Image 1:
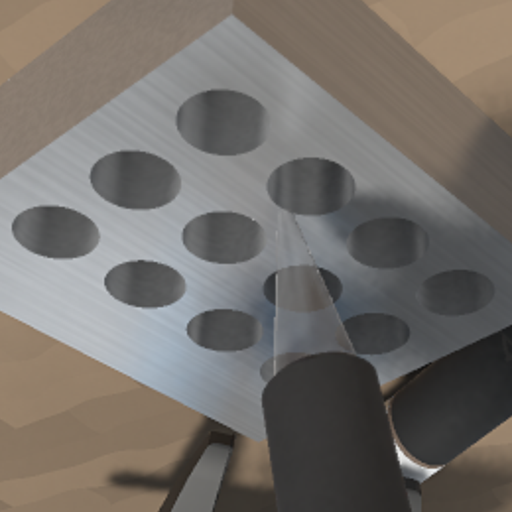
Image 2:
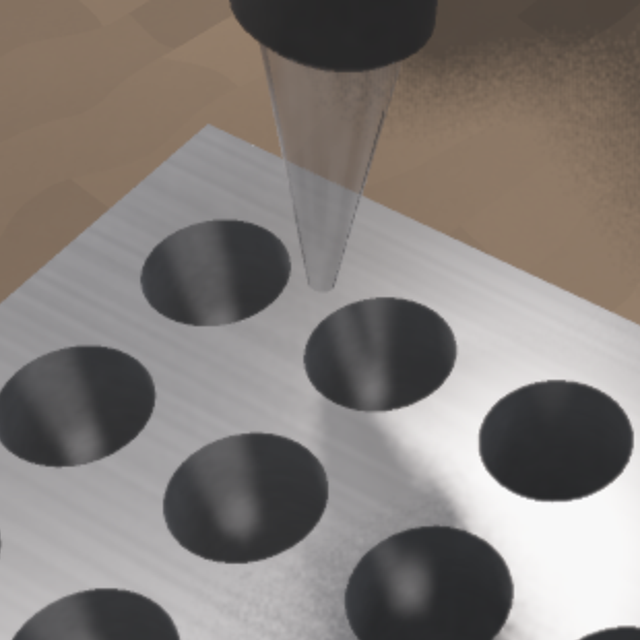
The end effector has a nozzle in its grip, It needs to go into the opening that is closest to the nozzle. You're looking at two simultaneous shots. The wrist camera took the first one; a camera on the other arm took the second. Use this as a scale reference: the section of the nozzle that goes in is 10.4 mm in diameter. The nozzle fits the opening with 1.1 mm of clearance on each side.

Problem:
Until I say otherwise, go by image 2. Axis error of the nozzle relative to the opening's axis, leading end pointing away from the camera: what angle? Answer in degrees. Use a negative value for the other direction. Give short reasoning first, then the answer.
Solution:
If it were straight, the nozzle would be seen about 45° from end-on
It's seen about 46° from end-on
Its tail end leans 46 - 45 = 1° further from the camera, so its leading end points nearer to the camera
Answer: -1
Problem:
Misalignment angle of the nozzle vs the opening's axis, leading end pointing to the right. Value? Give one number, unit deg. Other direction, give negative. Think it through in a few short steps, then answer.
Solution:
Leading end at (321, 283)
20 mm back along its center line: (330, 74)
If it were straight, that would be at (274, 79)
The difference has a component of 56.4 px to the right
At about 14.74 px/mm, that's 56.4 / 14.74 = 3.8 mm
Its tail end leans asin(3.8 / 20) = 11° that way, so its leading end points to the left
Answer: -11
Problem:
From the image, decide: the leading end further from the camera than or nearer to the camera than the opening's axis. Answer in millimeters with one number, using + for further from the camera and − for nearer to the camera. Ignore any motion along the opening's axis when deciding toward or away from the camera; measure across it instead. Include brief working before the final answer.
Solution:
Image 2: leading end at (321, 283), opening at (380, 353)
Image 1: leading end at (285, 214), opening at (311, 187)
Let g be the gap along the axis, d the offset away from image 2's camera, and s the offset to the right in image 2
s ≈ -3.4 mm
In image 2 it looks 6.2 mm out along the axis: 0.67 g + 0.74 d + 0.01 s = 6.2
In image 1 it looks 3.6 mm out along the axis: 0.76 g - 0.65 d + 0.02 s = 3.6
Solving: g = 6.8 mm, d = 2.3 mm
Answer: 2.3
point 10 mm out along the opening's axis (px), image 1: (309, 245)
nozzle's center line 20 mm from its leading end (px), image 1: (311, 345)
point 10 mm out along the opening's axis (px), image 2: (363, 267)
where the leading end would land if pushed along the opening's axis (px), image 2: (334, 339)
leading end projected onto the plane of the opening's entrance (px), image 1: (287, 175)
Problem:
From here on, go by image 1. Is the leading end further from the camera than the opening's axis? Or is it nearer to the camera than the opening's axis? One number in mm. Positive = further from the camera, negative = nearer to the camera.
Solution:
-2.4
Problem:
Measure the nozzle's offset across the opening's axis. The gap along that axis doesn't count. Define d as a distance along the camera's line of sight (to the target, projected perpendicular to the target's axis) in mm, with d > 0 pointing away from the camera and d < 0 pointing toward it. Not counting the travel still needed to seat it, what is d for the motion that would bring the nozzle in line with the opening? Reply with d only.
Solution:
2.4
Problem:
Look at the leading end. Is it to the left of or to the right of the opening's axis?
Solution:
left
